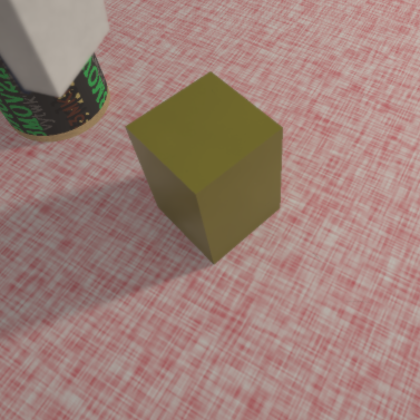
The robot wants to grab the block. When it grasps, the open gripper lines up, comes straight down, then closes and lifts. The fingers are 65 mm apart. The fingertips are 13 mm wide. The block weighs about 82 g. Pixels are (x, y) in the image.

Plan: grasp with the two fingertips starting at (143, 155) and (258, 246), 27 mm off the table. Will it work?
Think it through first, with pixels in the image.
Way in: clear.
The fingers overlap it by 31 mm from their tips.
Width at the pads: 39 mm
Once gripped, the pads press on it head-on.
Weight: about 82 g
Center of mass: (212, 172), 12 mm horizontally from the middle of where it's gripped
The pads can hold that.
Answer: Yes
